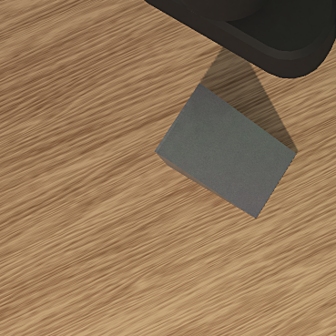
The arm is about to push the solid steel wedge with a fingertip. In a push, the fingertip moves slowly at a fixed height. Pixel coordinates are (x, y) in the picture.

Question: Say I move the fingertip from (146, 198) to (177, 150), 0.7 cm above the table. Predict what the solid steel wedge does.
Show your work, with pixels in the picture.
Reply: In the picture, it goes mostly up.
The center of mass is at (216, 147).
The push's line passes left of the center of mass.
Pushing up, left of the center of mass, turns it clockwise.
Answer: It slides, and turns clockwise by about 15° (seen from above).
